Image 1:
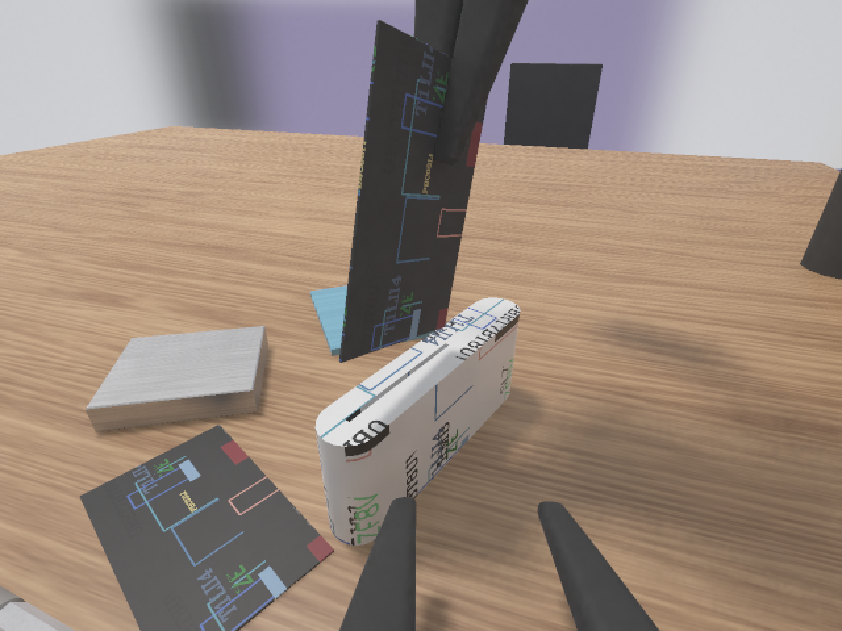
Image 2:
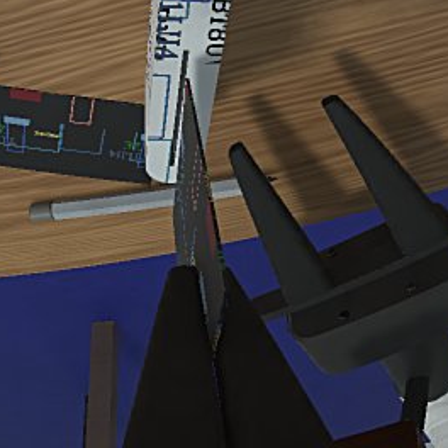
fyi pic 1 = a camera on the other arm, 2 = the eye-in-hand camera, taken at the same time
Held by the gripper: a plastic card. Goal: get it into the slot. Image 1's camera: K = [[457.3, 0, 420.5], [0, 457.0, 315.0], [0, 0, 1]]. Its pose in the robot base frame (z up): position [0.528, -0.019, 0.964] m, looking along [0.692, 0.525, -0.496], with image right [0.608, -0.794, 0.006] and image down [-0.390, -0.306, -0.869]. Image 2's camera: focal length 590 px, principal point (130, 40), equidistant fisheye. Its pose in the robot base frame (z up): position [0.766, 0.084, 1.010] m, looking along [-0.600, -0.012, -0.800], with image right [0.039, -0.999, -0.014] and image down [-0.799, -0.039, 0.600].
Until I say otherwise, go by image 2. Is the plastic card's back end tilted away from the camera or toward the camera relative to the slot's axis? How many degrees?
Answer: Toward, 14 degrees
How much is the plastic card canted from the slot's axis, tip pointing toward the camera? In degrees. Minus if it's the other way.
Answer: -14
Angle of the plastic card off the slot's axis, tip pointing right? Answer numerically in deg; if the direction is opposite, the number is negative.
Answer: -2
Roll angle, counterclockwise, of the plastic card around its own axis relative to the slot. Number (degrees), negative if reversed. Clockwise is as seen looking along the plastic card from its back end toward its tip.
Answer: 0
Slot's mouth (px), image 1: (403, 377)
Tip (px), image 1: (399, 342)
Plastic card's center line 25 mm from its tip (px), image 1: (410, 269)
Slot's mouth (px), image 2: (178, 113)
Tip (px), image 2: (180, 151)
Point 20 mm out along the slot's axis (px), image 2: (181, 157)
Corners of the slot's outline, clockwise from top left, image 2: (183, 50), (189, 51), (174, 165), (168, 165)
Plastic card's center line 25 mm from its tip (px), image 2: (186, 199)
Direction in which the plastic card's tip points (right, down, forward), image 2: [0.00, -0.39, 0.92]
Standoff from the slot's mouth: 16.0 mm
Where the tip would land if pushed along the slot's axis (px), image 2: (178, 117)
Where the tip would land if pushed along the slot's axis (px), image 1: (399, 380)
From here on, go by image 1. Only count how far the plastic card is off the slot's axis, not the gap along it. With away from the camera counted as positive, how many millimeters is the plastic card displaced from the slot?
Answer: -1.5 mm
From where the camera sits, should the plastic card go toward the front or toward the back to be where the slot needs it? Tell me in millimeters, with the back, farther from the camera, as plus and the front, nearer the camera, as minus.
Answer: +1.5 mm
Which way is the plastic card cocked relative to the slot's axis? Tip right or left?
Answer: Left
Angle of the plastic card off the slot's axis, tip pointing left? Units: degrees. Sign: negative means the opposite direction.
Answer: 9
